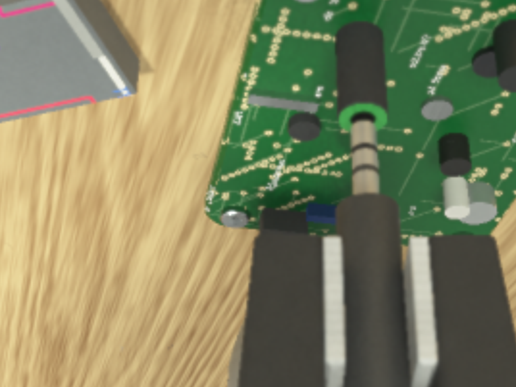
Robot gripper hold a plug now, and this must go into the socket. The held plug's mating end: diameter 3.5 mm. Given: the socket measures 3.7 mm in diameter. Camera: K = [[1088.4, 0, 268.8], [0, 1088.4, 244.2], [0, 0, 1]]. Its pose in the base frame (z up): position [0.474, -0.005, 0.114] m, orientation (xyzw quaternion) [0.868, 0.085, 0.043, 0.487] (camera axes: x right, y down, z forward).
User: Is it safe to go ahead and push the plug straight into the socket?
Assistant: Yes. It's lined up and straight, so guide it straight in.

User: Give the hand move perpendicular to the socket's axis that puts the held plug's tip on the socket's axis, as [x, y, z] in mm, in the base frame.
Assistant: [0.0, -0.1, 0.0]

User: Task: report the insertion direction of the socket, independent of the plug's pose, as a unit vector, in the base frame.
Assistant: [0.00, 0.00, -1.00]

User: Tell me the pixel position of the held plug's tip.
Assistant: (363,125)

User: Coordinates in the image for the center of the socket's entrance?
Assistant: (362,119)

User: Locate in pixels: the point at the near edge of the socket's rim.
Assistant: (362,110)

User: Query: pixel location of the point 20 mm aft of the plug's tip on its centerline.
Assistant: (369,249)

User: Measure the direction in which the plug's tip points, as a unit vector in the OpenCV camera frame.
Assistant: [0.01, -0.85, 0.52]

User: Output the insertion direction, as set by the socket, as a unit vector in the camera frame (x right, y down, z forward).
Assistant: [0.01, -0.85, 0.52]

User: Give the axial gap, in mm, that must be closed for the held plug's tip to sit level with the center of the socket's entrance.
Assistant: 1.3 mm

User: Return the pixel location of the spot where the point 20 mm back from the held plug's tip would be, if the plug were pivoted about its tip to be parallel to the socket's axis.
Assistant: (368,249)

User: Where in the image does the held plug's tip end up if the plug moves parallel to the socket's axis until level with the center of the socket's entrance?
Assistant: (362,118)
